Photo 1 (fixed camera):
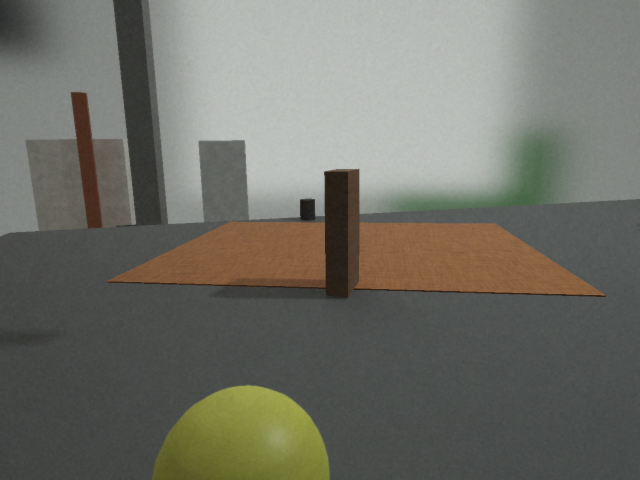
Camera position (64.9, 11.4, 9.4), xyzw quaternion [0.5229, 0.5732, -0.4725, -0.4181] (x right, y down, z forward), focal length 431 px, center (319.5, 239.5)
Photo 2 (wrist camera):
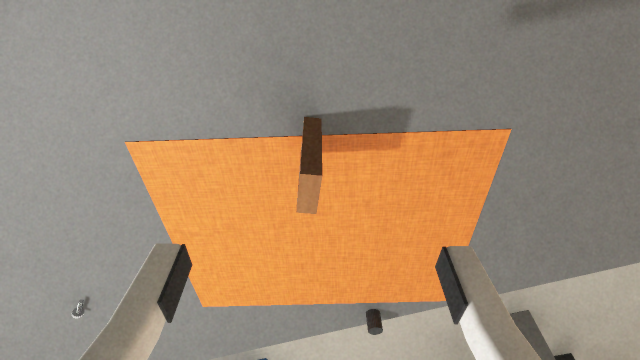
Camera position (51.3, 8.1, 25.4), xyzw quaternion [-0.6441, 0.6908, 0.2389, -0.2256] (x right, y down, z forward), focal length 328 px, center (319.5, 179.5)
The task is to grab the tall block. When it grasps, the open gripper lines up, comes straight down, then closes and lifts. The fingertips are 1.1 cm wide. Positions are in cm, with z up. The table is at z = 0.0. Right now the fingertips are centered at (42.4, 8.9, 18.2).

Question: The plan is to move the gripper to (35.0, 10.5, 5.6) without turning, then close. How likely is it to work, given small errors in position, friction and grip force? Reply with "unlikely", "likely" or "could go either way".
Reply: likely

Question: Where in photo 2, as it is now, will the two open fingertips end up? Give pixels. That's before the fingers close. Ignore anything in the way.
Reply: (248, 187) and (356, 188)

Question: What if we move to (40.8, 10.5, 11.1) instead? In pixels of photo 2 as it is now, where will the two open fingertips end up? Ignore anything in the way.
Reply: (211, 170) and (367, 172)

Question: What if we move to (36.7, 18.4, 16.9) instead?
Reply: (43, 316) and (218, 317)

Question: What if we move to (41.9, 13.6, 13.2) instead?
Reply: (128, 181) and (308, 183)

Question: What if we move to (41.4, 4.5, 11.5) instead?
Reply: (319, 158) and (484, 160)
